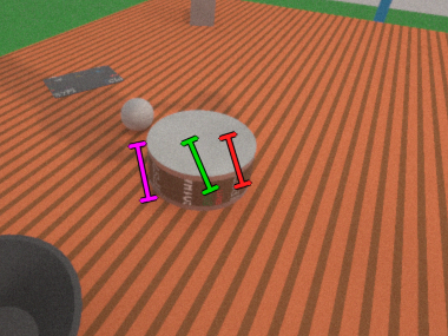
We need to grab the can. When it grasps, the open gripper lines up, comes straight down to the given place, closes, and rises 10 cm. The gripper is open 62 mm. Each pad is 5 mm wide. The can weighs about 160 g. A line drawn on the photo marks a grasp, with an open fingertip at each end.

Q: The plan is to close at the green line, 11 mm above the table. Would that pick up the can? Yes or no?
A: No
